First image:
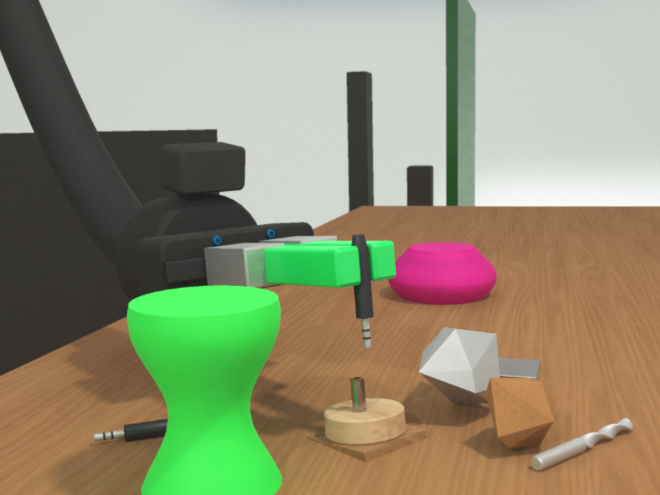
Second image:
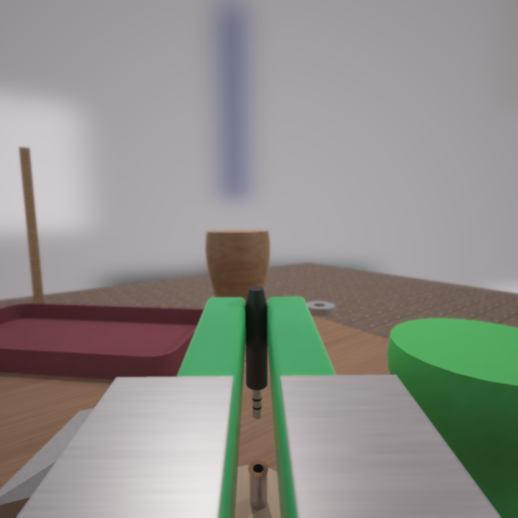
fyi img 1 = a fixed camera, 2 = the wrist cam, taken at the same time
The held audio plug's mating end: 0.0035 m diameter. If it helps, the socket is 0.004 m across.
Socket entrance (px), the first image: (357, 378)
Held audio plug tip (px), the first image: (367, 348)
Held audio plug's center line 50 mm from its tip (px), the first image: (358, 236)
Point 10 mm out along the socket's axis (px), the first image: (355, 356)
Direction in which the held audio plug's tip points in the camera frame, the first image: [0.08, 0.99, 0.07]
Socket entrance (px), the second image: (258, 468)
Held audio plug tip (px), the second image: (257, 416)
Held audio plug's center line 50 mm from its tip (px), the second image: (256, 291)
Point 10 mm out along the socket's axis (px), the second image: (258, 444)
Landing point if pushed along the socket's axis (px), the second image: (257, 450)
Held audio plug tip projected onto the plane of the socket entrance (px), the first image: (370, 380)

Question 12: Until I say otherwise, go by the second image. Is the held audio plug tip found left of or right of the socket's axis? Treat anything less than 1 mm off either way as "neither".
neither

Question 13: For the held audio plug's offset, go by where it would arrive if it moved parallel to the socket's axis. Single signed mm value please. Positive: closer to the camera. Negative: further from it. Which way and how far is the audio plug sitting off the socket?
-8.5

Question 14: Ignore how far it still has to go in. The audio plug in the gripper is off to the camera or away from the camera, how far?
Away from the camera, 8.5 mm.

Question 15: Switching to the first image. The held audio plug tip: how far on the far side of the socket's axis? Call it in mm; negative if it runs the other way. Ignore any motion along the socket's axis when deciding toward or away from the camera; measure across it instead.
-6.2

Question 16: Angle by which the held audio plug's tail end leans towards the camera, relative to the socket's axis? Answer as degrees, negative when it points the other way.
0
